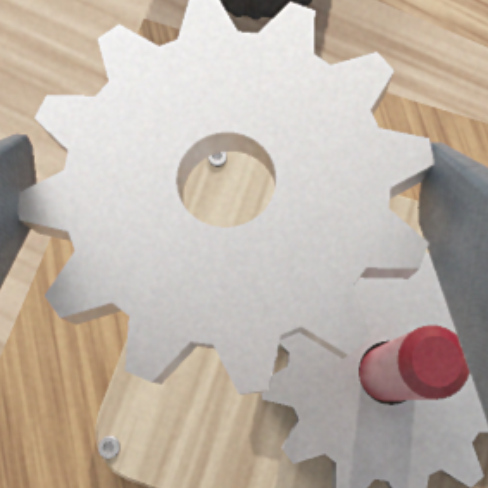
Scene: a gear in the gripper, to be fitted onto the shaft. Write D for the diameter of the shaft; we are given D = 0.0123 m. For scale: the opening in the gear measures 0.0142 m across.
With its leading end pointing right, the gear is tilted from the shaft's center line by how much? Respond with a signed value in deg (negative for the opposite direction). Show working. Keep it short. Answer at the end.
Leading end at (229, 195)
10 mm back along its center line: (225, 175)
If it were straight, that would be at (226, 175)
The difference has a component of 1.4 px left
At about 7.21 px/mm, that's 1.4 / 7.21 = 0.2 mm
Its back end leans asin(0.2 / 10) = 1° that way, so its leading end points right
=> +1
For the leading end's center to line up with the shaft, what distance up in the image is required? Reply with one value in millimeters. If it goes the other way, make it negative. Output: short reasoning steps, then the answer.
Leading end at (229, 195), shaft at (436, 361)
Gap along the axis ≈ 16.4 mm
Pushed straight on, it lands at (233, 221)
Its miss has a component of 139.2 px up in the image
Scale that way ≈ 5.86 px/mm
Offset = 139.2 / 5.86 = 23.8 mm
=> -23.8
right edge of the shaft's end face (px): (461, 361)
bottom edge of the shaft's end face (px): (438, 386)
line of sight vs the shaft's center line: 14°
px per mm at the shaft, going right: 6.0
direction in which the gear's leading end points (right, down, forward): [0.02, 0.27, 0.96]
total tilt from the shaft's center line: 1°
